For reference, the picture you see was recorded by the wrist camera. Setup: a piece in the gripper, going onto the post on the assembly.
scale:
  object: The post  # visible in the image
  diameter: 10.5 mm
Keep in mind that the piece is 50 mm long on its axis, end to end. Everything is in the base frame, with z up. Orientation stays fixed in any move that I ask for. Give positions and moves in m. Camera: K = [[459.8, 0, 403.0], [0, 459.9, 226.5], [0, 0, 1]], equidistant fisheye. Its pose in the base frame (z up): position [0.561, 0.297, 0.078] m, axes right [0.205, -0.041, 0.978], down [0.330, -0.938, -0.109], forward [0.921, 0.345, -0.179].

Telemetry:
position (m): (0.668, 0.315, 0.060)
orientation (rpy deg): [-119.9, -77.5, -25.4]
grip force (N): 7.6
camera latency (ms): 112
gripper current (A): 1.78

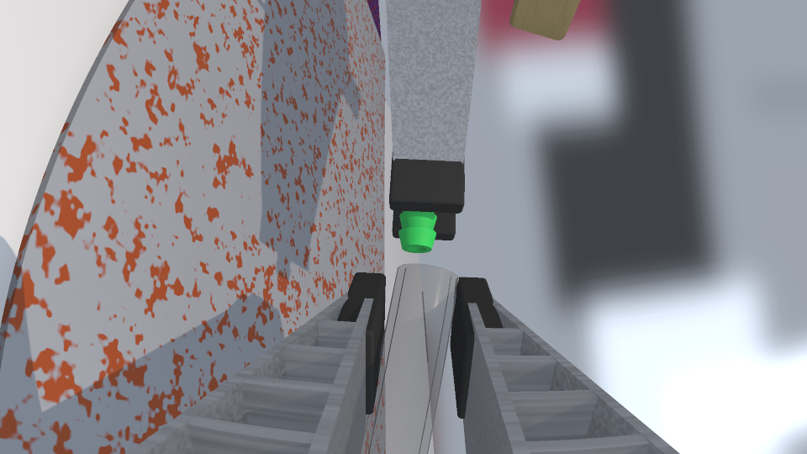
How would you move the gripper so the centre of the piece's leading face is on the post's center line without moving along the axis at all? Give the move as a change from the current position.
(0.017, 0.001, -0.006)
